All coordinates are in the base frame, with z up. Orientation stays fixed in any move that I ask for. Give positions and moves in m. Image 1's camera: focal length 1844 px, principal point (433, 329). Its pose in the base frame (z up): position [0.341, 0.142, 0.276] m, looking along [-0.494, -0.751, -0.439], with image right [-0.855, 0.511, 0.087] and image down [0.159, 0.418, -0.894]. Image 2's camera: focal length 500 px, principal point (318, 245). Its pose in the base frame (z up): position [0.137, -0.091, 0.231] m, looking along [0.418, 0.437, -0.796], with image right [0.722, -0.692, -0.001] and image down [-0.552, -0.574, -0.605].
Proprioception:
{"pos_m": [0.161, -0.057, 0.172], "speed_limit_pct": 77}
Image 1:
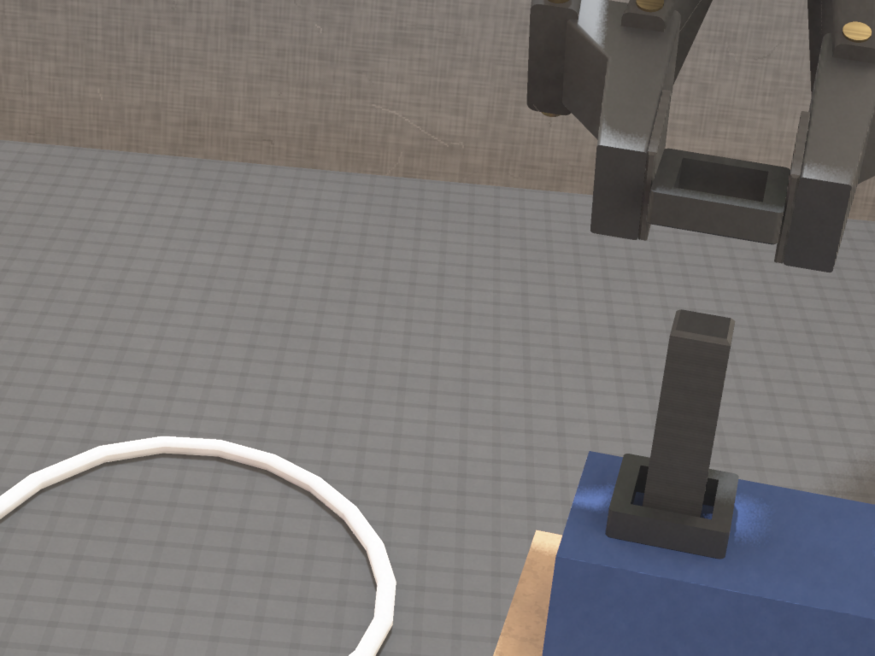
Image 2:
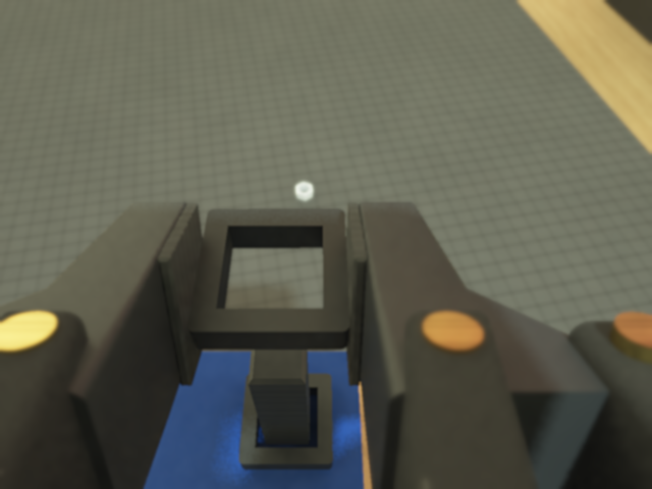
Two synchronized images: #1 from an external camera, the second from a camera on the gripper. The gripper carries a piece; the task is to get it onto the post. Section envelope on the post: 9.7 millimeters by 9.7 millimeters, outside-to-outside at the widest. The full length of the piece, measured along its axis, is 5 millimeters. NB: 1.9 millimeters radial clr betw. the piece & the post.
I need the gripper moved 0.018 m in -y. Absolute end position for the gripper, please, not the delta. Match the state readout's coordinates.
[0.161, -0.075, 0.172]
